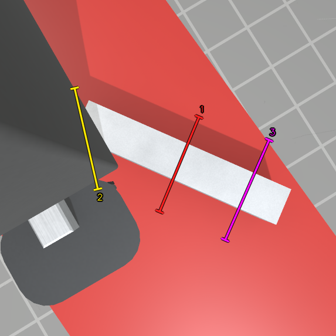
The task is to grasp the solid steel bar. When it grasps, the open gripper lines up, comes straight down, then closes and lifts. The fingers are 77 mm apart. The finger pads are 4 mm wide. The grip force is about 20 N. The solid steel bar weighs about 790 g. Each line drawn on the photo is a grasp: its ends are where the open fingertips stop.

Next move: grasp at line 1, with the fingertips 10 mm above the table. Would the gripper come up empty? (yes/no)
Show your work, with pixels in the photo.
Open fingertips: [159, 211] and [198, 116]
Way in: clear.
The fingers overlap it by 15 mm from their tips.
Width at the pads: 26 mm
Once gripped, the pads press on it head-on.
Weight: about 790 g
Center of mass: [179, 162], 0 mm horizontally from the middle of where it's gripped
The pads can hold that.
Answer: no
